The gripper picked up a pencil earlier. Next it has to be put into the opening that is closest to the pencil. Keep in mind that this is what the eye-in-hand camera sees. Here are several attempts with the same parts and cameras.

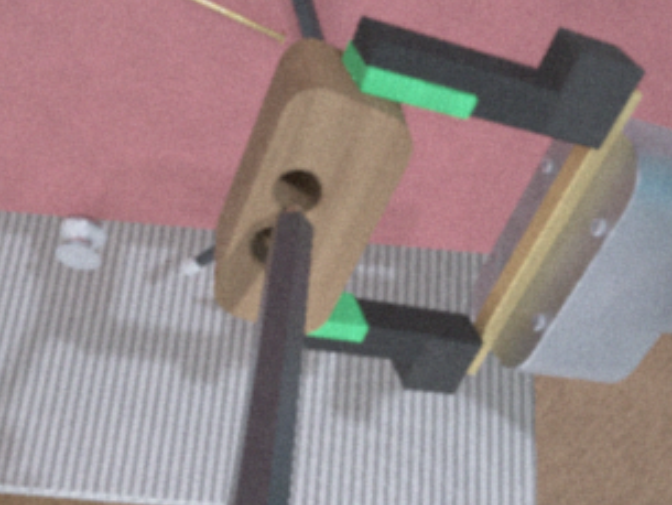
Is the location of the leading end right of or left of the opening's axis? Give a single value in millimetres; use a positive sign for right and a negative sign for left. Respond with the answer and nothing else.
-1

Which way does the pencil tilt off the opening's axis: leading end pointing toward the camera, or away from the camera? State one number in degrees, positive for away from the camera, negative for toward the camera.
1

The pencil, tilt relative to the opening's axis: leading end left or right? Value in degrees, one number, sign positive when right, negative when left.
6

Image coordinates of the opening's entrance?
[298, 193]

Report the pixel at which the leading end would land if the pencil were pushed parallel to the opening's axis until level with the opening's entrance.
[295, 199]

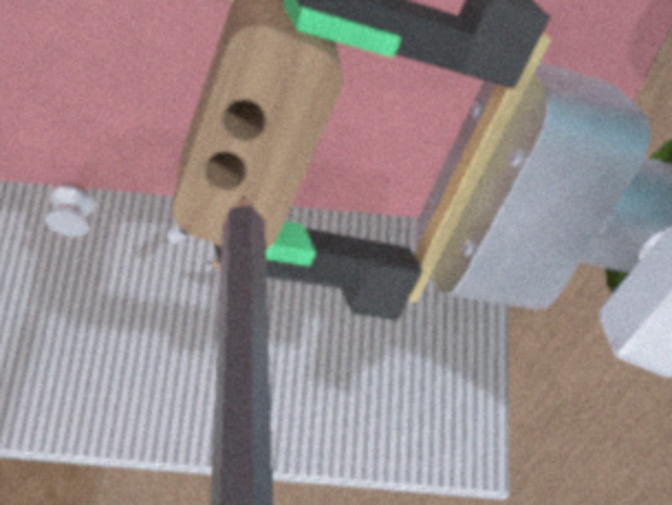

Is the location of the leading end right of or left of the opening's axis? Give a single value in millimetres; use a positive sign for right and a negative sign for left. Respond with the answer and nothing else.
0

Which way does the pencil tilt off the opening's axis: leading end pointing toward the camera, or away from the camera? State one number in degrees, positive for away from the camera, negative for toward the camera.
0

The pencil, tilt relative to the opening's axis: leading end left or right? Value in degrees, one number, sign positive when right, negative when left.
0

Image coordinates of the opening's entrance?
[244, 121]

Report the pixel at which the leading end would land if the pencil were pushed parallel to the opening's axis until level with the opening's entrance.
[244, 121]

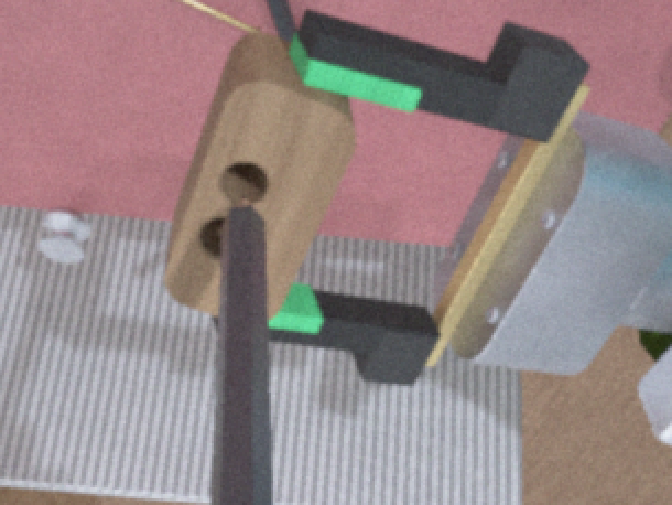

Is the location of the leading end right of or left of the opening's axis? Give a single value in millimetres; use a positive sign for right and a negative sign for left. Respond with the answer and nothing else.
0

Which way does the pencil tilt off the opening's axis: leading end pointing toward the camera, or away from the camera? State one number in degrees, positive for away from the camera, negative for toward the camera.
0

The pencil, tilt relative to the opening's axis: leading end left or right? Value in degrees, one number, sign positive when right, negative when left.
0

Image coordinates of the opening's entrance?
[244, 185]

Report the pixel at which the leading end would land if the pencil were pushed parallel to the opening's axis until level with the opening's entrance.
[244, 185]

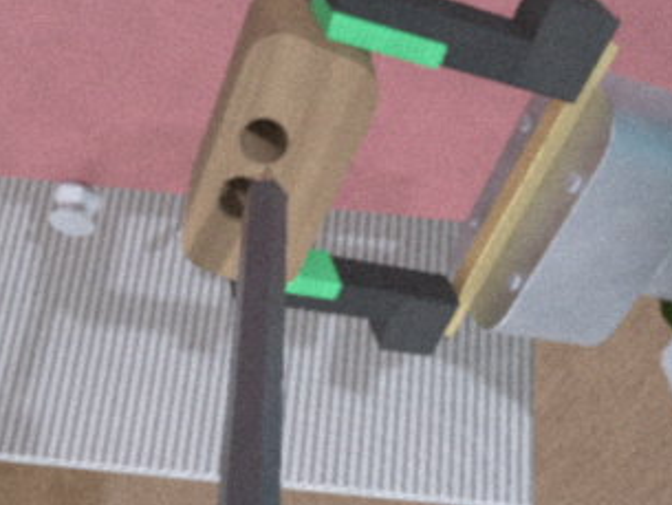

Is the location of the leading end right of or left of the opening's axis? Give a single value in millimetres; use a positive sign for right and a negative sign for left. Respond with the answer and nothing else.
1

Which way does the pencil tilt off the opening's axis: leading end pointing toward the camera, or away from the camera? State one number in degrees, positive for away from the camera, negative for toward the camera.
-2

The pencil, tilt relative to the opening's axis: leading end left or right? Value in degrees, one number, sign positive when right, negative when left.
2

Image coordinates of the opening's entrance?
[264, 143]

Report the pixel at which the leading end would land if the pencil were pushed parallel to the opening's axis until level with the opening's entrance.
[267, 152]
